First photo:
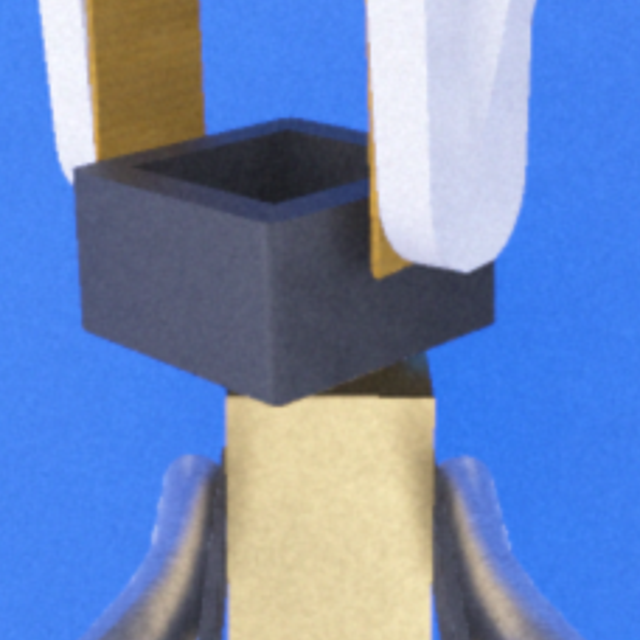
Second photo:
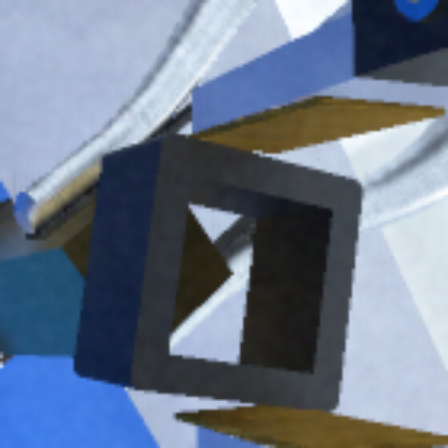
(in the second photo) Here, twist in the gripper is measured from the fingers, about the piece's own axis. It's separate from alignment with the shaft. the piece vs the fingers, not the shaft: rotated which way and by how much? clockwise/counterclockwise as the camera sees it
clockwise, 10°
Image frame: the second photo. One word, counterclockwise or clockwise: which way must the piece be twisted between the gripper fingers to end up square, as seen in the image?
counterclockwise
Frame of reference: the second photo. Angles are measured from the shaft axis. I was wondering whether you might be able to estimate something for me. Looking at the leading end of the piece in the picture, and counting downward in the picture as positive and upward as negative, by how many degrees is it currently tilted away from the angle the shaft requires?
-3°
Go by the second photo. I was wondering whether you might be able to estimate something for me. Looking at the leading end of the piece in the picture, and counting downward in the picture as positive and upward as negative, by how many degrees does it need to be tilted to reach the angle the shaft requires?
+3°
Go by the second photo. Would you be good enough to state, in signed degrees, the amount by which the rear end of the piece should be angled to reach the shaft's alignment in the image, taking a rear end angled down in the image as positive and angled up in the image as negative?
-3°
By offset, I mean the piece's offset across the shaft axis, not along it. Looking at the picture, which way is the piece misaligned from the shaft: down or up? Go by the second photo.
Down
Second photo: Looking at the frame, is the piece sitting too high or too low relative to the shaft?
Too low
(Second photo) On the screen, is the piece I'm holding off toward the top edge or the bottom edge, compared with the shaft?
bottom
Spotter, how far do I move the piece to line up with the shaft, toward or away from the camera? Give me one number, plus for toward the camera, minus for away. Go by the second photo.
+2.6 mm
